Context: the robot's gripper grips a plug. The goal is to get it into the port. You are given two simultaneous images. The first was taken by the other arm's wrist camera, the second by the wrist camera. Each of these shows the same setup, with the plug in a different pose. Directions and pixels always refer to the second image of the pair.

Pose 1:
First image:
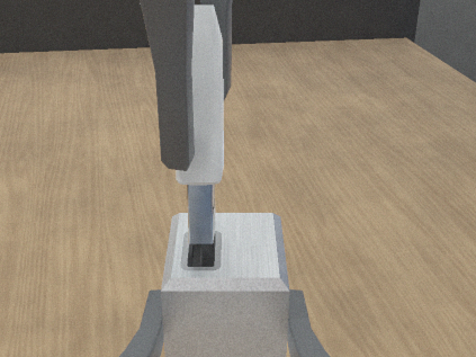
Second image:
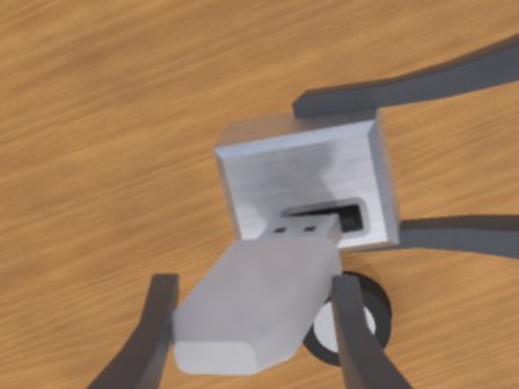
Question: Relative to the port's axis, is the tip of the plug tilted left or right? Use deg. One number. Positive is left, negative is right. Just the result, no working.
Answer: -11

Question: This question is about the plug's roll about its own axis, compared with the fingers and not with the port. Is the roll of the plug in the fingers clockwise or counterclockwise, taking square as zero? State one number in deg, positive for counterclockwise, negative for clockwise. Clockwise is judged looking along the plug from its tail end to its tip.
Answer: +13
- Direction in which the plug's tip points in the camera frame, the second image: [0.34, -0.42, 0.84]

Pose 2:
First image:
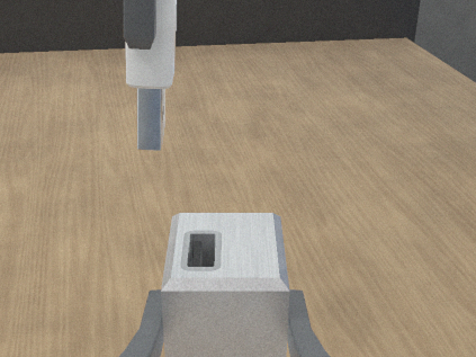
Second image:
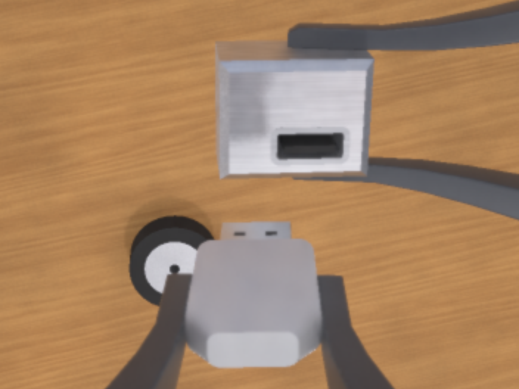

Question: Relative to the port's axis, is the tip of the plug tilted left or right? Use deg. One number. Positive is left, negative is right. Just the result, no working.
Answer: -5

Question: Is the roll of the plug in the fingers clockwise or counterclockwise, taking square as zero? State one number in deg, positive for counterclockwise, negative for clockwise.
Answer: +2
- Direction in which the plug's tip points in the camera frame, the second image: [0.01, -0.36, 0.93]

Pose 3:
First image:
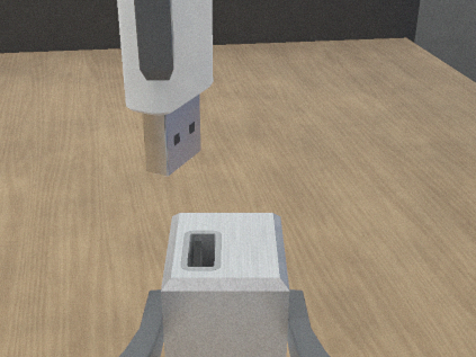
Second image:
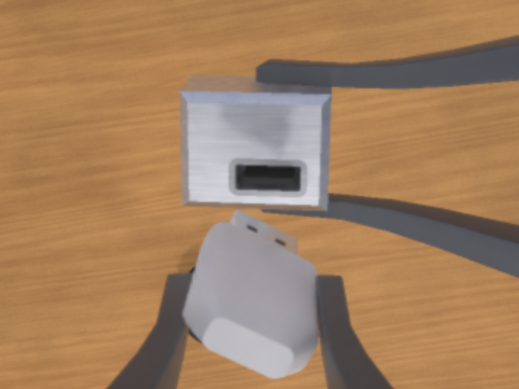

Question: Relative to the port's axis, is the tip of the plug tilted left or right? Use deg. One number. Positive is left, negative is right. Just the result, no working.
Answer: +2

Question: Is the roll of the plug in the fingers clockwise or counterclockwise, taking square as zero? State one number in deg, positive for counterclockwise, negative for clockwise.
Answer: -26
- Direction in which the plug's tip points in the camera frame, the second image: [0.05, -0.35, 0.94]

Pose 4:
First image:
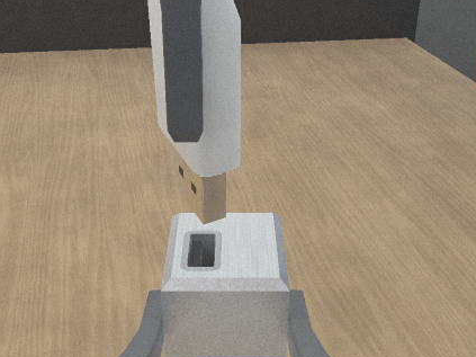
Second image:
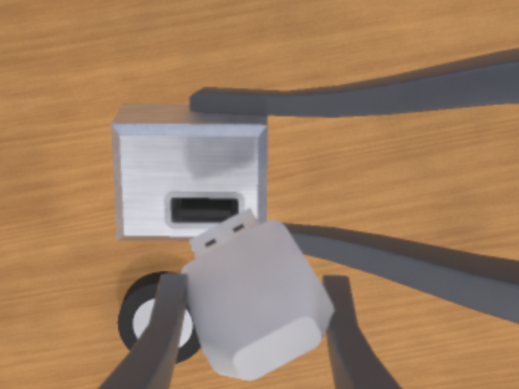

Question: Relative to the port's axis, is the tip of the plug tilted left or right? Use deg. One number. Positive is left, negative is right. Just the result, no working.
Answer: +12

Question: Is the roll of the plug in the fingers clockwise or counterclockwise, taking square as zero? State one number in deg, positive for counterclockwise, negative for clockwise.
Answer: +26
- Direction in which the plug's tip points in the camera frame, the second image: [-0.20, -0.35, 0.91]

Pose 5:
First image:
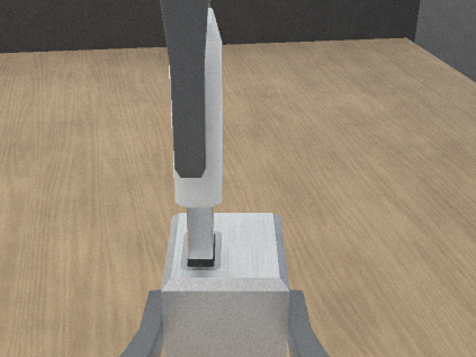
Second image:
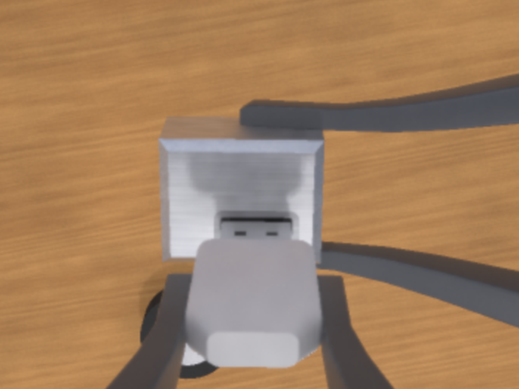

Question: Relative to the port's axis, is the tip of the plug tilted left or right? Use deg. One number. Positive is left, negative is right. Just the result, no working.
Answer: 0

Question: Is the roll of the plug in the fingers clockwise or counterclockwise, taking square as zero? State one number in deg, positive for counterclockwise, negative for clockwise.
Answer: 0
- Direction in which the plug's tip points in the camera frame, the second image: [0.01, -0.36, 0.93]

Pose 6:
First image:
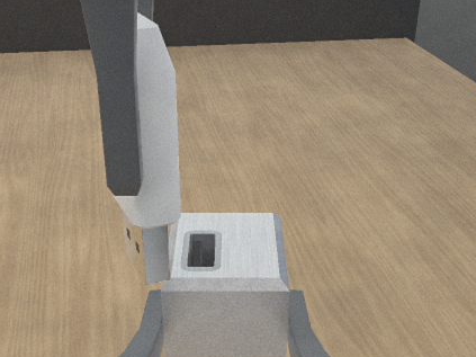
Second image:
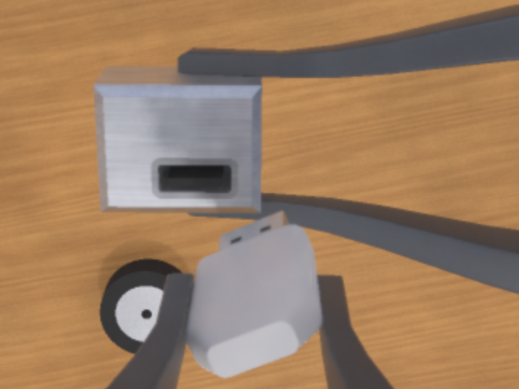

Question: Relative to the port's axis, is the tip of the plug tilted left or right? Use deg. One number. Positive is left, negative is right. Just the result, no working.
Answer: -1

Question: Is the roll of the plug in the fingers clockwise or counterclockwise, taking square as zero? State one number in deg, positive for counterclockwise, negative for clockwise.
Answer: +23
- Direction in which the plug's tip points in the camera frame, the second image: [0.01, -0.36, 0.93]
